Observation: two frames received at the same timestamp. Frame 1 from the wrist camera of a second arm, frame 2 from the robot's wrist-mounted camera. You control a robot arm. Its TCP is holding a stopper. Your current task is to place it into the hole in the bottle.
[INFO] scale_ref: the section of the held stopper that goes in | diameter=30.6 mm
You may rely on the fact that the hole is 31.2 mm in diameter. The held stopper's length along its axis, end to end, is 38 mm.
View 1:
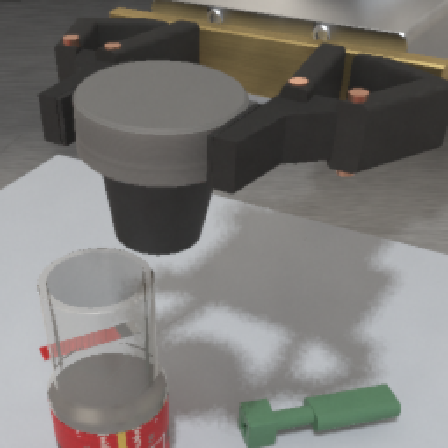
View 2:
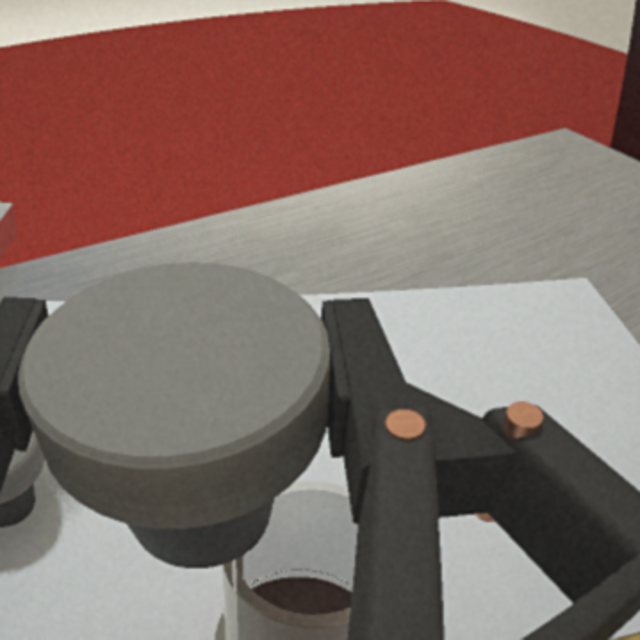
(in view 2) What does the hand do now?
Swing the stopper's tail end 3 degrees to the right, pivoting on its lower end. Shift the stopper 21.0 mm to the right and 5.8 mm away from the viewer. Then slide it straight in.
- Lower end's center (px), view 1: (158, 230)
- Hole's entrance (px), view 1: (95, 278)
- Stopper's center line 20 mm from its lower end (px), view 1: (159, 163)
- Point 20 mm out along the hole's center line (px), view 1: (89, 220)
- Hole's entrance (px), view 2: (313, 548)
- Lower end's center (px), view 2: (200, 510)
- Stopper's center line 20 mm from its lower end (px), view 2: (186, 434)
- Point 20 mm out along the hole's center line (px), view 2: (320, 489)
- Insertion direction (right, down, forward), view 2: [0.01, 0.88, 0.47]
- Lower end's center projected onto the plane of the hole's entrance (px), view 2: (205, 570)
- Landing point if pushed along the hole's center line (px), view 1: (160, 291)
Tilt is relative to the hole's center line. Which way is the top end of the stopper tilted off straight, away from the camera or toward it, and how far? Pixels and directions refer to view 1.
Toward the camera, 2 degrees
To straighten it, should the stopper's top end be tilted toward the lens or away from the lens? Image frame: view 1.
Away from the lens, 2 degrees.
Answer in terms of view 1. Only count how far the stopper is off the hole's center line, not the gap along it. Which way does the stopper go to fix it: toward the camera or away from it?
Away from the camera, 9.6 mm.
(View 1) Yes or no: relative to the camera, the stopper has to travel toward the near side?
No
